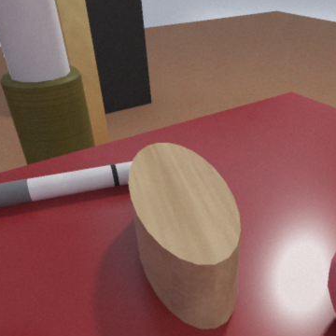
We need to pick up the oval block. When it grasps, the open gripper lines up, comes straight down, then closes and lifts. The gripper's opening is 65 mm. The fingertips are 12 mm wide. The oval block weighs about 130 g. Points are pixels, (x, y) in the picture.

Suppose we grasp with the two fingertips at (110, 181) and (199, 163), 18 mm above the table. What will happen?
A finger catches its edge, and pushes it aside.
